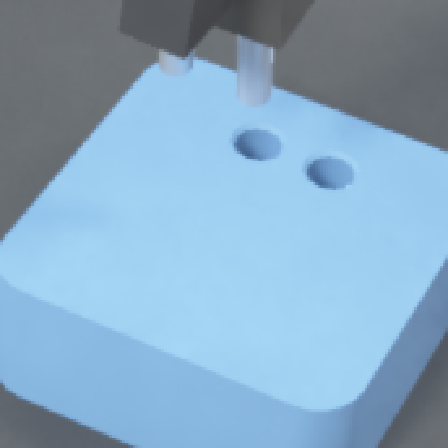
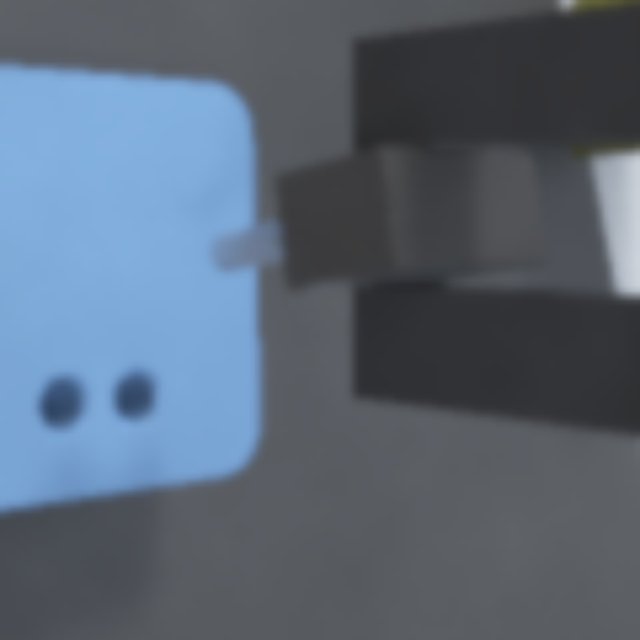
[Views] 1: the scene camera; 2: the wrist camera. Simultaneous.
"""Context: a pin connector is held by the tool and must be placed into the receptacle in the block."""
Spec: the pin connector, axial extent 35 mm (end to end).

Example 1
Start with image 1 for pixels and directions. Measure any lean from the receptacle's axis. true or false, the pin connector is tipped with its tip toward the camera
false
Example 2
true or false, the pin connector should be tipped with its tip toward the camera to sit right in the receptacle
true
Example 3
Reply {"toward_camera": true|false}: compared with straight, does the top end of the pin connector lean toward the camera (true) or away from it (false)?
{"toward_camera": true}
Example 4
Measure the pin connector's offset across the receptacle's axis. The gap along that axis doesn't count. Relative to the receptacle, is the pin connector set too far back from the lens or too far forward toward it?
Too far forward toward the lens, 15.8 mm.
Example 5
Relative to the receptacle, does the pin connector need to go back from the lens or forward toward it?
Back from the lens, 15.8 mm.
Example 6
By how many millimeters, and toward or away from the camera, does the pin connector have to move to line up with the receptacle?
15.8 mm away from the camera.
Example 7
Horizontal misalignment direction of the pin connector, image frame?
left
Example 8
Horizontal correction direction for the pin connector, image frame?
right
